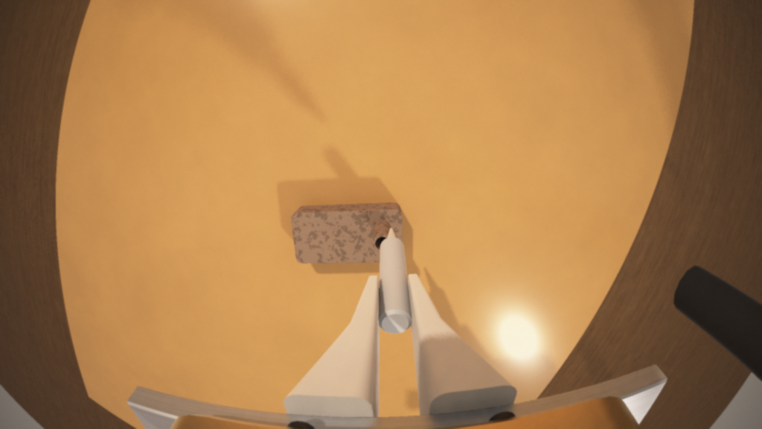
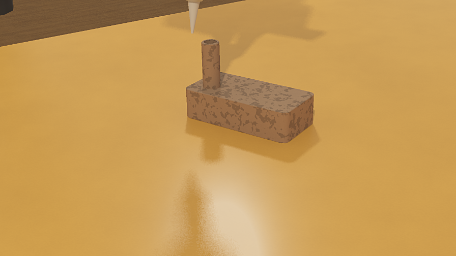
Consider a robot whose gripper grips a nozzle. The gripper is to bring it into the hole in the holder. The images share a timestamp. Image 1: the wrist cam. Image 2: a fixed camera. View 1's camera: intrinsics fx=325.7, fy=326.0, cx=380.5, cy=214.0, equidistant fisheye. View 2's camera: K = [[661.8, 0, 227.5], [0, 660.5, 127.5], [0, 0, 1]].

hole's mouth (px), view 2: (210, 41)
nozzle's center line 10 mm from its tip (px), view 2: (193, 14)
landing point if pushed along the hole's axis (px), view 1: (390, 225)
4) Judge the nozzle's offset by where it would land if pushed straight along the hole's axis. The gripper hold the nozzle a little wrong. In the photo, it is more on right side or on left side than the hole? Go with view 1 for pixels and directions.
Right side
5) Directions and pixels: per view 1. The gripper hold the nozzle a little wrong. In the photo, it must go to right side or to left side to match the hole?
Left side
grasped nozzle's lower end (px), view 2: (192, 33)
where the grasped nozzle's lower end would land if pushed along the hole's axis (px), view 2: (192, 45)
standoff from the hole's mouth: 6 mm
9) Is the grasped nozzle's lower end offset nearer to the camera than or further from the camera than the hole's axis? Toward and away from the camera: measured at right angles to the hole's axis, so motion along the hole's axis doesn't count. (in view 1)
nearer
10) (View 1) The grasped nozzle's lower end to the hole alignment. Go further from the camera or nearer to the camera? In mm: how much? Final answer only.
9 mm further
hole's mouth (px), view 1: (382, 243)
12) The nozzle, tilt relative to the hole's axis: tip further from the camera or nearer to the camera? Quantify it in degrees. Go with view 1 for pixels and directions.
8 degrees nearer
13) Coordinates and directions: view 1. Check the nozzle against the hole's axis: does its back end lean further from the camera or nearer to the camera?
further
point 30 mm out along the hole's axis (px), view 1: (382, 268)
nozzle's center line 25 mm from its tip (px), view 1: (392, 256)
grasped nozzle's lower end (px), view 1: (391, 229)
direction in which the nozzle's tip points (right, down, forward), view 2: [-0.07, 0.95, 0.32]
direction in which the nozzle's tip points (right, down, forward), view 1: [0.01, -0.40, 0.92]
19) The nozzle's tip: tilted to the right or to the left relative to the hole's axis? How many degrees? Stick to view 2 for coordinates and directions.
5 degrees left
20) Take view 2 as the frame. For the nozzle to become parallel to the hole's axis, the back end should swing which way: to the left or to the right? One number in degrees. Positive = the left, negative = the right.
5
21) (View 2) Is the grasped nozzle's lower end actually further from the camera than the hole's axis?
no
